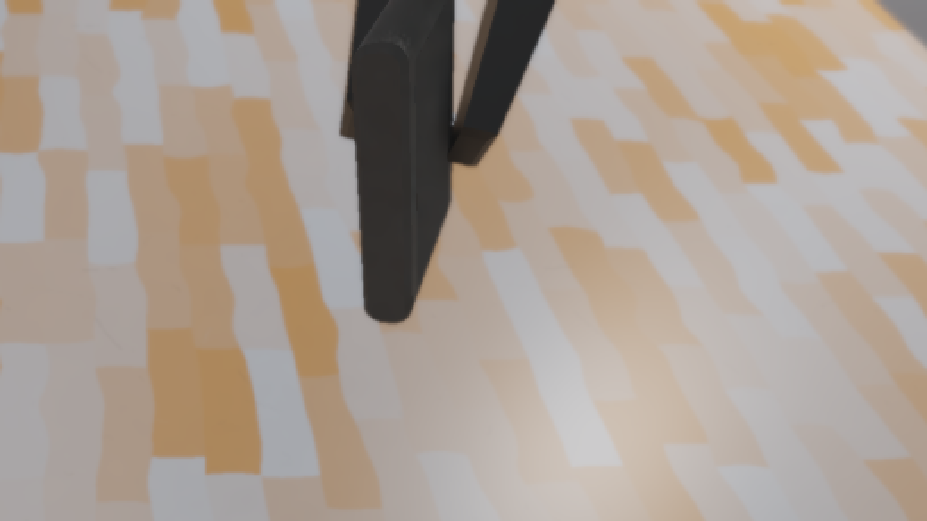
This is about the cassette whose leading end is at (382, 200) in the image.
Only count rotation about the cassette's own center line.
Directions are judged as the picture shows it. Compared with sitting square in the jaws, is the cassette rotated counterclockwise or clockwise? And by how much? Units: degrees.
Counterclockwise, 17.2°
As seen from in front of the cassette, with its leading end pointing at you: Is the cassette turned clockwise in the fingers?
No
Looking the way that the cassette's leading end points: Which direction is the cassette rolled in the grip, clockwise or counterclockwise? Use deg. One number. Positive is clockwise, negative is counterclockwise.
17.2
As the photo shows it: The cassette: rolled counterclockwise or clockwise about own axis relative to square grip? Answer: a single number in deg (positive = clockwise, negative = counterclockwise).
-17.2
